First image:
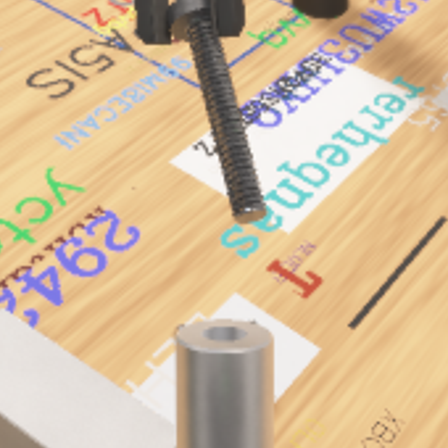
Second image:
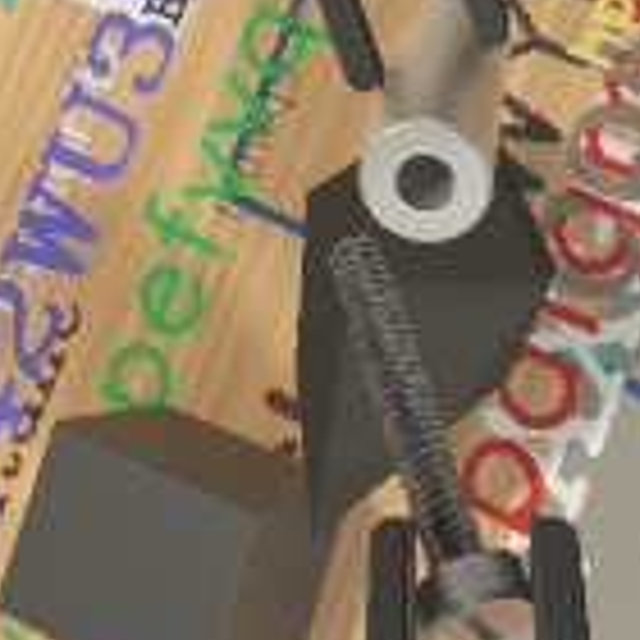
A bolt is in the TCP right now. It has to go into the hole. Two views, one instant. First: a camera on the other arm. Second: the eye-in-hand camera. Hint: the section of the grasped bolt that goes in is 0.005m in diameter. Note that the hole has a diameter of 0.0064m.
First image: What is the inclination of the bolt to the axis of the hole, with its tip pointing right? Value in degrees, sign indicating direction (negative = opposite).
13
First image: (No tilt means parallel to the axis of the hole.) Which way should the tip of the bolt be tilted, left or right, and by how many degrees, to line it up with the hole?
Left, 13 degrees
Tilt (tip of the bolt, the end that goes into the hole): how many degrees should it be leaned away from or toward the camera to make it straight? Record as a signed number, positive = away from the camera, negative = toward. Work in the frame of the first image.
31°
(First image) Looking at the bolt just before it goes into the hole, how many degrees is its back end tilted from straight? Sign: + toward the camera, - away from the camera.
-31°
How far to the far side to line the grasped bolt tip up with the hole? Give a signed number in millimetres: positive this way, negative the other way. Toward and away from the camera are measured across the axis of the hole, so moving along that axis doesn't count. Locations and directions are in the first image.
3.7
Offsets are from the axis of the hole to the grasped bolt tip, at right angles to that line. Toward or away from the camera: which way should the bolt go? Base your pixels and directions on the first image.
Away from the camera
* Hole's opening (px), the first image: [224, 333]
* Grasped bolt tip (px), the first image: [251, 217]
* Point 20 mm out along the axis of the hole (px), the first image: [223, 193]
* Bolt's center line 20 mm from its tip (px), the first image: [218, 91]
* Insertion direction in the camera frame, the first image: [0.01, 1.00, 0.03]
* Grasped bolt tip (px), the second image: [354, 252]
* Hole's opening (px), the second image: [425, 182]
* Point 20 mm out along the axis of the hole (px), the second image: [403, 291]
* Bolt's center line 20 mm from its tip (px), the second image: [419, 447]
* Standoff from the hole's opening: 17.4 mm
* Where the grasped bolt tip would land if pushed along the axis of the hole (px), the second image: [378, 161]
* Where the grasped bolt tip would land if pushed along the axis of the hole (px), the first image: [251, 342]
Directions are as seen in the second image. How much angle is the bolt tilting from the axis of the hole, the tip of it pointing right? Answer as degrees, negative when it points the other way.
-28
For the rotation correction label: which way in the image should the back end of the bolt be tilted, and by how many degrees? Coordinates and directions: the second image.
Left, 28°
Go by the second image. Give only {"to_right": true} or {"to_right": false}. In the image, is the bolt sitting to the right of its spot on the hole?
{"to_right": false}
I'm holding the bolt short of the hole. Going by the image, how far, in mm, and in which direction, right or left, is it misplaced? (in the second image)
5.2 mm, left
